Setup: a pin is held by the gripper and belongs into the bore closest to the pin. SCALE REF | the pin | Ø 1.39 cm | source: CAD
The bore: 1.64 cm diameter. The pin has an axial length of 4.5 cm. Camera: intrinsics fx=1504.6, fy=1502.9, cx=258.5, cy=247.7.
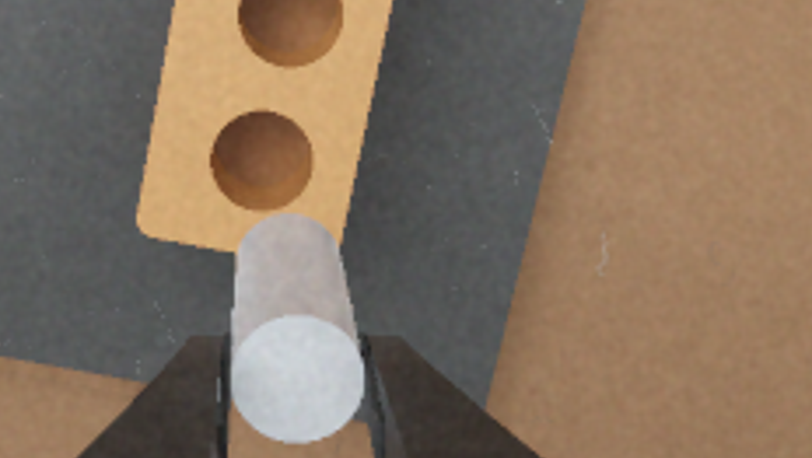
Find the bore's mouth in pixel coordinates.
(261, 161)
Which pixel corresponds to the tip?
(288, 264)
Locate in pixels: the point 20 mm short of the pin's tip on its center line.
(292, 309)
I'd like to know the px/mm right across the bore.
6.3
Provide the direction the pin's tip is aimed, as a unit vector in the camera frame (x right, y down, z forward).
[0.00, -0.26, 0.97]
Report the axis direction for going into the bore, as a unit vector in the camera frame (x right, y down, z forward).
[0.00, -0.26, 0.97]
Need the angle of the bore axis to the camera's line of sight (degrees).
12
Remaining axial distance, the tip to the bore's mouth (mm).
Can't tell exactly when looking along the axis: probably 37 to 62 mm. A look from the side would help.
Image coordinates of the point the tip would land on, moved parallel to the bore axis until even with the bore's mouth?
(283, 191)
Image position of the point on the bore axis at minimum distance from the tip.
(262, 228)
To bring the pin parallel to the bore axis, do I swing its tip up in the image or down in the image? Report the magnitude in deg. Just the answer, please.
0 degrees
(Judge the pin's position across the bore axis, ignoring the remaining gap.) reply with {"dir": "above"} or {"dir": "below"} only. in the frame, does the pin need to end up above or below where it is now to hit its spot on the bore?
{"dir": "above"}
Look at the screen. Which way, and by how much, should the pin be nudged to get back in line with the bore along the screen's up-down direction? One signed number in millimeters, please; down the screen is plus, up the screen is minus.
-4.9 mm
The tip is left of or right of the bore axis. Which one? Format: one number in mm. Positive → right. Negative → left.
3.4
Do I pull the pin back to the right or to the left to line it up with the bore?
left
